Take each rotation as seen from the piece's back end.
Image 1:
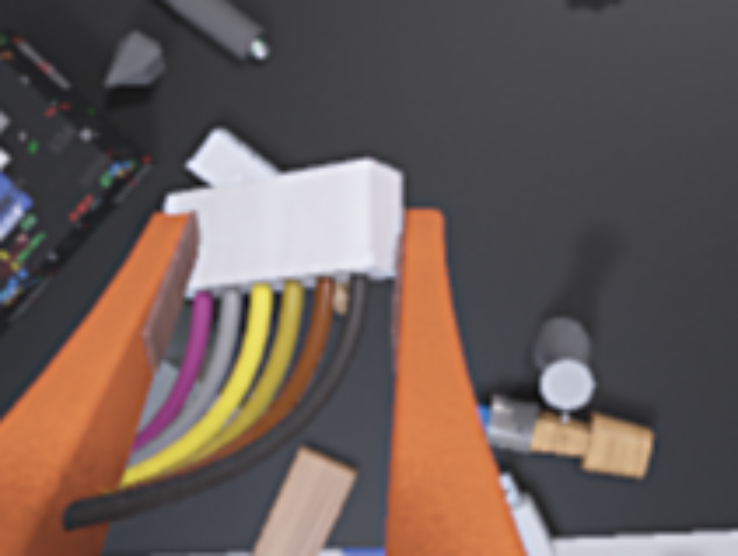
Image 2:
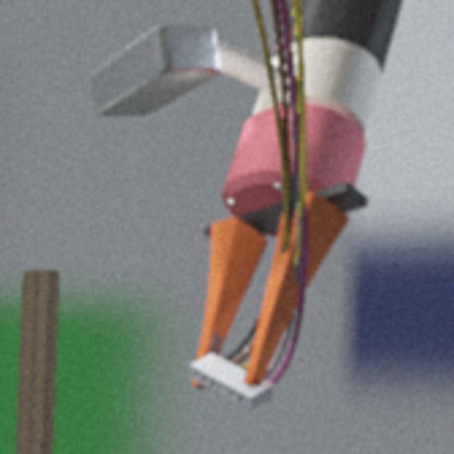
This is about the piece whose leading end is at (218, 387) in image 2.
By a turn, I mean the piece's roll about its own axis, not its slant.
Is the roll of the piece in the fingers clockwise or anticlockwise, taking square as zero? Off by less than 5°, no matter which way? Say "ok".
anticlockwise

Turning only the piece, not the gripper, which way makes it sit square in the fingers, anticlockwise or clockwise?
clockwise
